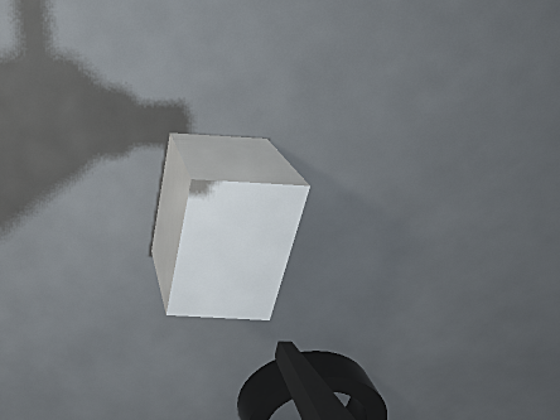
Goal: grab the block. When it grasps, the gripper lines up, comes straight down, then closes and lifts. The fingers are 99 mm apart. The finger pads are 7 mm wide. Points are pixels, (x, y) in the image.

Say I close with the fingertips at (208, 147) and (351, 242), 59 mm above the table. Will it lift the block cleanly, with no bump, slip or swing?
No.
